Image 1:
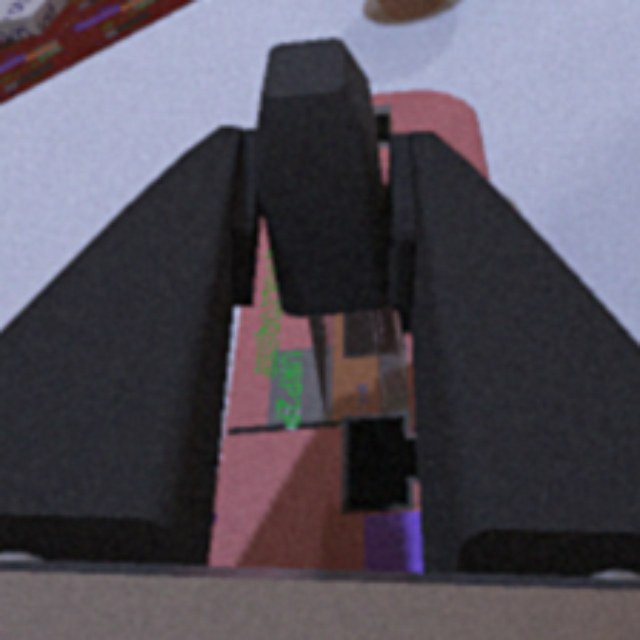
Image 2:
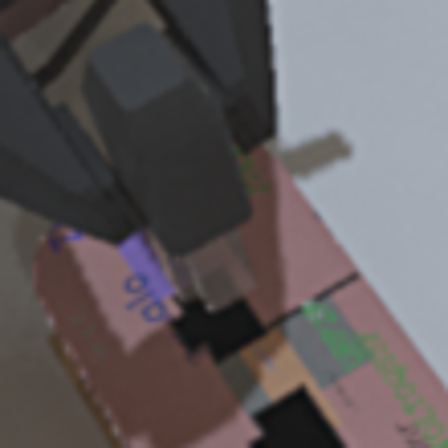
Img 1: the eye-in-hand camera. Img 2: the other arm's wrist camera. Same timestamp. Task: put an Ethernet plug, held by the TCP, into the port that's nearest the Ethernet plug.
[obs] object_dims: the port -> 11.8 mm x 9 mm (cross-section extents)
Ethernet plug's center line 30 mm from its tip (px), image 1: (318, 148)
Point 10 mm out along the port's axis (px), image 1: (367, 392)
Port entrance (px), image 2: (219, 314)
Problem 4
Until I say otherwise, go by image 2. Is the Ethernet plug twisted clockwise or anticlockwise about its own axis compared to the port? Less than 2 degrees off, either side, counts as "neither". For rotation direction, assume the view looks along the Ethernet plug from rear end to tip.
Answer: neither
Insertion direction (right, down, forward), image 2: [0.22, 0.49, 0.84]
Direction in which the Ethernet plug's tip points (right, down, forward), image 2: [0.20, 0.50, 0.84]
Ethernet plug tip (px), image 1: (355, 373)
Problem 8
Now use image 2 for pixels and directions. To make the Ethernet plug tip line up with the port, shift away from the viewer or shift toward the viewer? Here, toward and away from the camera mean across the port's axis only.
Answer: Away
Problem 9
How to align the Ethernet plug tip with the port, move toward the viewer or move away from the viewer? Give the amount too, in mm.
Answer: Away, 1 mm
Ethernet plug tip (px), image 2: (213, 269)
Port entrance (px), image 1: (376, 460)
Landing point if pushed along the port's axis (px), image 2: (232, 317)
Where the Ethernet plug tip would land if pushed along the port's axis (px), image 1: (365, 450)
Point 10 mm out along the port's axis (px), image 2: (202, 272)
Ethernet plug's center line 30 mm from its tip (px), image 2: (158, 121)
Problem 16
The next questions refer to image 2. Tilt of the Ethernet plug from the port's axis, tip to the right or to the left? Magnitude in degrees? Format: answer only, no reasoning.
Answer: Left, 1 degree
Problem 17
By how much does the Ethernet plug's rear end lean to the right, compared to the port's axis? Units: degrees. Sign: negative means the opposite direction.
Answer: +1
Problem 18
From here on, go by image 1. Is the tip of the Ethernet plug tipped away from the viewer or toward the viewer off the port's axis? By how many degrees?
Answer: 0 degrees
